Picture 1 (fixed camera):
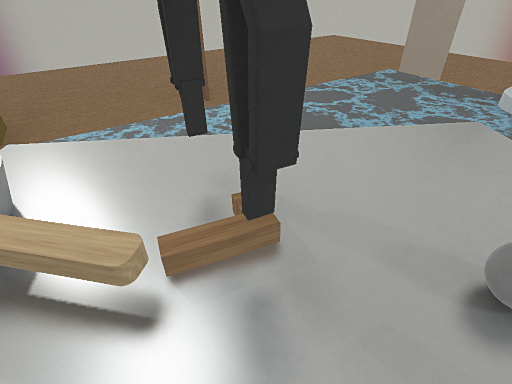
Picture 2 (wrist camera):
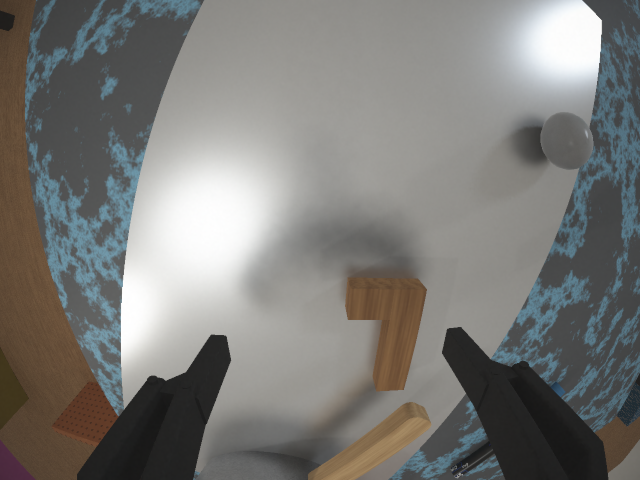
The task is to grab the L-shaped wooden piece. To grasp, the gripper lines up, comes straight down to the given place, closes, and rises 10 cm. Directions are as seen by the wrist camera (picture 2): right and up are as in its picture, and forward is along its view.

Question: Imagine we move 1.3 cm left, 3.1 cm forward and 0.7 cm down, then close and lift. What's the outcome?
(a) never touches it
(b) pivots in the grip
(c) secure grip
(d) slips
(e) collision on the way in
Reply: e

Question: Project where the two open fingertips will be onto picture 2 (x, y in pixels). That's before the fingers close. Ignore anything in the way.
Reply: (225, 340) and (404, 337)

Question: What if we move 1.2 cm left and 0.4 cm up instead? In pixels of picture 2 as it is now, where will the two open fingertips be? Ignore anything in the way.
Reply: (206, 339) and (423, 335)
